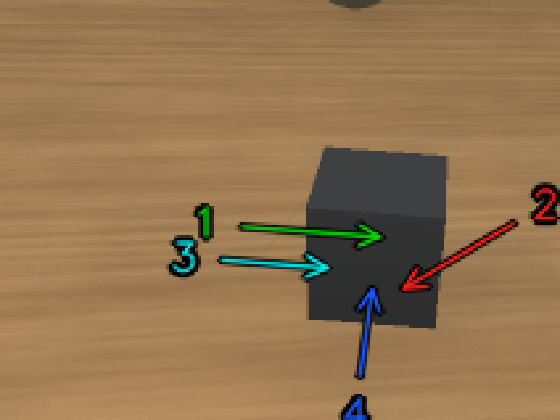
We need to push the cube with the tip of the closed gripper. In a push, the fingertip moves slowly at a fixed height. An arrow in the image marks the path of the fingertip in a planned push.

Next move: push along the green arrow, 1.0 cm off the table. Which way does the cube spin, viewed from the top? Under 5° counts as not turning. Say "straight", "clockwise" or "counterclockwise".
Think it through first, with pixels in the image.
The push goes from (242, 226) to (379, 237).
In the image, it goes mostly right.
The center of mass is at (378, 235). Projected to the push's height, it's at (378, 252).
The push's line passes above the center of mass.
Pushing right, above the center of mass, turns it clockwise.
Answer: clockwise
